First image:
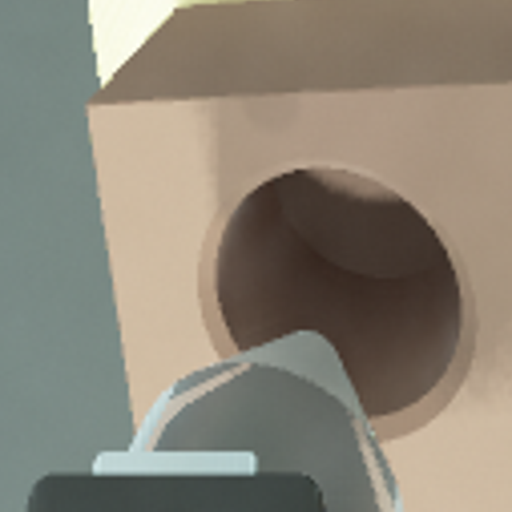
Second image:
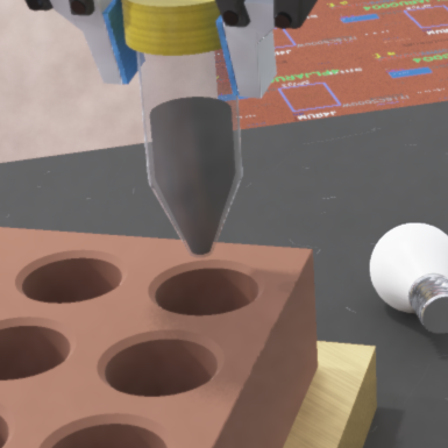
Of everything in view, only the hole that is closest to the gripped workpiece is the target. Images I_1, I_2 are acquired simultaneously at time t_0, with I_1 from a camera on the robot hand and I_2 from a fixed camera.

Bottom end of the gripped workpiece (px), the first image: x=309, y=360
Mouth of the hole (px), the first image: x=332, y=300
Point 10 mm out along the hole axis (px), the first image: x=319, y=344
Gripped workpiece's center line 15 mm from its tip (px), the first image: x=285, y=439
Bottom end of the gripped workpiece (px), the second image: x=201, y=252
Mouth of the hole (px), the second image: x=206, y=286
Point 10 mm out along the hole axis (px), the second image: x=204, y=258
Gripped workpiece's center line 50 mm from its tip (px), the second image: x=189, y=101
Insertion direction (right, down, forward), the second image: [0.09, 0.89, 0.44]
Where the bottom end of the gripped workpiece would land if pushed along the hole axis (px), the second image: x=203, y=284
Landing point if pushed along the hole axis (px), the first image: x=325, y=310
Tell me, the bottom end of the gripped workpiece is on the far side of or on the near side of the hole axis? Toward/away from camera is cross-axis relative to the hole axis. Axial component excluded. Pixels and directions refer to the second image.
Far side
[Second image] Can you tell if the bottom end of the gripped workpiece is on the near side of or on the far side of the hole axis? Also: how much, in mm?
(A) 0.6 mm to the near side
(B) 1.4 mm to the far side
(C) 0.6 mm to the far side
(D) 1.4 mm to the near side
B
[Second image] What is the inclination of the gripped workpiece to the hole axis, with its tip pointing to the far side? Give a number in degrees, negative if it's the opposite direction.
0.2
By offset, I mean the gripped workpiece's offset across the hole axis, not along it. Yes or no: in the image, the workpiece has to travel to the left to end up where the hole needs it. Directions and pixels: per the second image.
No
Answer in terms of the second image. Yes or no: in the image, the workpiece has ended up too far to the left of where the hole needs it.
Yes
